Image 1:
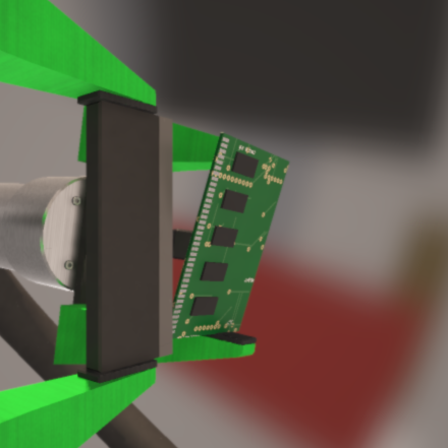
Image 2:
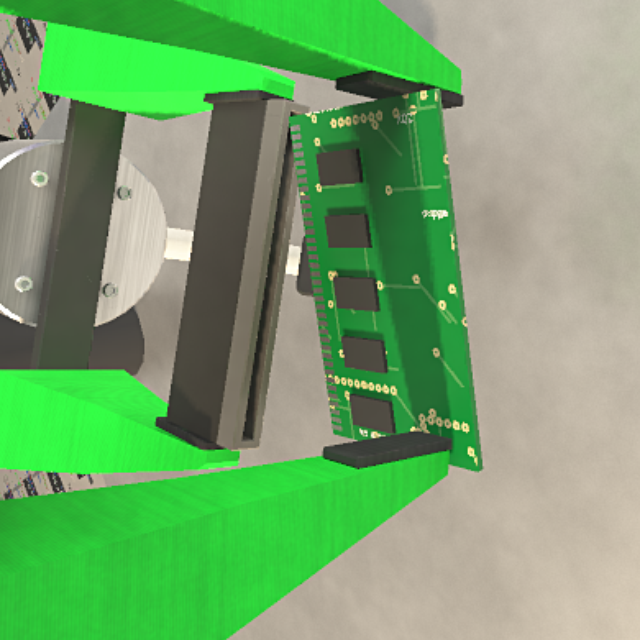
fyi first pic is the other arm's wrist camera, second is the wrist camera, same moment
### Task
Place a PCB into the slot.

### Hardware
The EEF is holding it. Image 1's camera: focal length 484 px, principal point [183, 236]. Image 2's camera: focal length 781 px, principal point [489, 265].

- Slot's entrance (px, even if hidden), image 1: [165, 236]
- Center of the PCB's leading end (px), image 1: [192, 238]
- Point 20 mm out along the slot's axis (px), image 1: [200, 236]
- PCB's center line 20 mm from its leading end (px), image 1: [224, 242]
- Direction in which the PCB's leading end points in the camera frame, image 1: [-0.64, -0.09, -0.76]
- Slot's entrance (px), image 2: [272, 276]
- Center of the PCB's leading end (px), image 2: [313, 279]
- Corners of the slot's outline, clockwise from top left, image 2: [291, 112], [301, 115], [253, 438], [242, 439]
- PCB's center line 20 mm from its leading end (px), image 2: [367, 282]
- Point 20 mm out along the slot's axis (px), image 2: [324, 286]
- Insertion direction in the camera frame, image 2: [-0.75, -0.11, 0.65]
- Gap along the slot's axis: 5.4 mm
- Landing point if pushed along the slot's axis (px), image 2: [300, 276]
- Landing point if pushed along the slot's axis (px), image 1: [182, 238]
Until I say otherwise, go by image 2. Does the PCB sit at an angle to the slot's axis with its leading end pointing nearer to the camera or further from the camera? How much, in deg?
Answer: Further, 2°
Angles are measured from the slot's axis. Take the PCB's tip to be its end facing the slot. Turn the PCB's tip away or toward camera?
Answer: toward
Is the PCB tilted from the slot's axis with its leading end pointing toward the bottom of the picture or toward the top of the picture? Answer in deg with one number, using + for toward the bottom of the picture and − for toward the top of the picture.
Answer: +5
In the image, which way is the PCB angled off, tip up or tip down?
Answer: Tip down
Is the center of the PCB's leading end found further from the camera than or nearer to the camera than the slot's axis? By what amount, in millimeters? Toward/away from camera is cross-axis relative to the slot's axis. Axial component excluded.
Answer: Further, 7.8 mm
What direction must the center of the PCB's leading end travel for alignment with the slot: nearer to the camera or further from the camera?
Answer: Nearer
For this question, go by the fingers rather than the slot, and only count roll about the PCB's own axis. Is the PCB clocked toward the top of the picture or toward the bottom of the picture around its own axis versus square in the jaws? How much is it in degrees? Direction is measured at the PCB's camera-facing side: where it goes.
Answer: Down, 12°
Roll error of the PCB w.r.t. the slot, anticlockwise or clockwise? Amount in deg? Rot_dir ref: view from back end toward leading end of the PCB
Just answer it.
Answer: Anticlockwise, 16°
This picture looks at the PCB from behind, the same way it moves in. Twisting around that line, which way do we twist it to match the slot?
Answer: Clockwise.
